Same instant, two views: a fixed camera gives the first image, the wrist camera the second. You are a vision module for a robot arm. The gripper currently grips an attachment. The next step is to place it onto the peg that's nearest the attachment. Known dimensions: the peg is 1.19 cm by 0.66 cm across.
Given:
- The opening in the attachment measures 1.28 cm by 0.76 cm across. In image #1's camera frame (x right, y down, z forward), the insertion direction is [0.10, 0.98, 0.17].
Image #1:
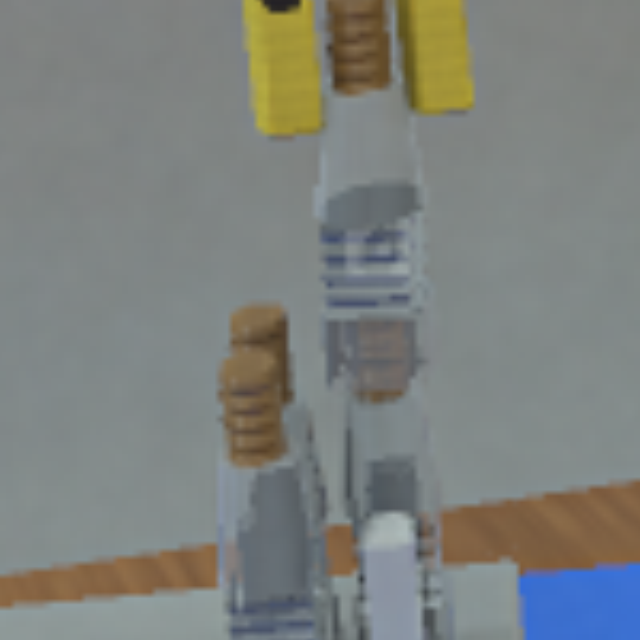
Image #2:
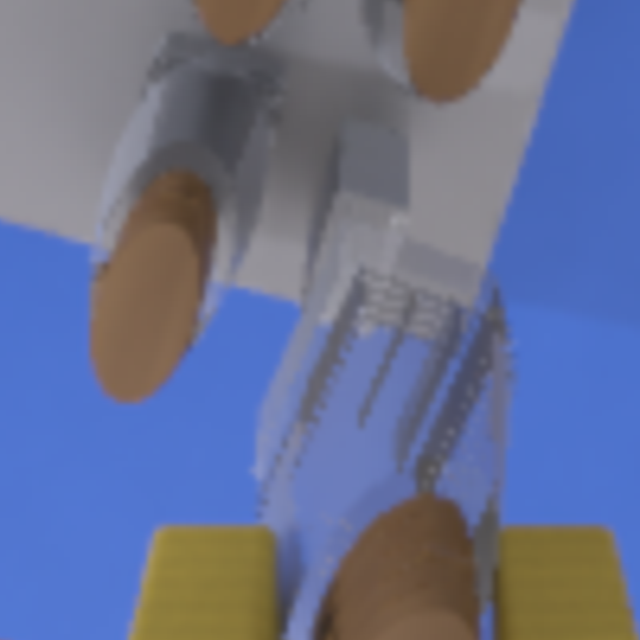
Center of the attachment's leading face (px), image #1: (384, 375)
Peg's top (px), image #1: (386, 522)
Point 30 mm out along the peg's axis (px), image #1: (363, 299)
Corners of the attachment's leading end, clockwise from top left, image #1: (345, 359), (441, 356), (425, 391), (327, 395)
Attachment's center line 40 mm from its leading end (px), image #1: (361, 75)
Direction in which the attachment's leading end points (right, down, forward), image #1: [0.07, 0.98, 0.19]
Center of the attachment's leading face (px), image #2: (377, 345)
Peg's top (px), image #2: (354, 269)
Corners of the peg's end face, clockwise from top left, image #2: (339, 199), (407, 219), (369, 338), (303, 319)
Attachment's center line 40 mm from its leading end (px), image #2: (389, 620)
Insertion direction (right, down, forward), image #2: [0.00, -0.23, 0.97]
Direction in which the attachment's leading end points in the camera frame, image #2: [-0.02, -0.26, 0.97]
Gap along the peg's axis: 19.3 mm
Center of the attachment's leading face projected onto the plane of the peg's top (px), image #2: (378, 262)
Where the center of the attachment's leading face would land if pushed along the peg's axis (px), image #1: (399, 518)
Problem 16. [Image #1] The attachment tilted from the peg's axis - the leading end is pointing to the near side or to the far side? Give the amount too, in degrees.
Far side, 1 deg
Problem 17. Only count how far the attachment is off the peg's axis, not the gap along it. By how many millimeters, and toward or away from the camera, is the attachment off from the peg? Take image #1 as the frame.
1.1 mm away from the camera.
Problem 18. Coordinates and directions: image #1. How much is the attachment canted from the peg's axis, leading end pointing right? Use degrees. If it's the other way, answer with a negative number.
-1
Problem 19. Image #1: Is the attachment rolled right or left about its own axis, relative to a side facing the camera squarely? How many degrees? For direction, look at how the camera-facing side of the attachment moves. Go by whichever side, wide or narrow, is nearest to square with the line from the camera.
Left, 8 deg
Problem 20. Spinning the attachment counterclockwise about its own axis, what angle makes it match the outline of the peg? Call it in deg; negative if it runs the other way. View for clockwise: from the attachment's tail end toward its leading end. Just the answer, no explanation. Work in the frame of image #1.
6
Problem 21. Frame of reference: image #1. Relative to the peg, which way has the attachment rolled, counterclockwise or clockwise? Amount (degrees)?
Clockwise, 6 deg
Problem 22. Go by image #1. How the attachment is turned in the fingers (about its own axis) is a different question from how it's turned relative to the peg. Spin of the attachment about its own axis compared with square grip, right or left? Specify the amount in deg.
Left, 23 deg
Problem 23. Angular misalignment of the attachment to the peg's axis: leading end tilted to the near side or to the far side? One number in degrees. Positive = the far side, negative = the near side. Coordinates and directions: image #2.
-1
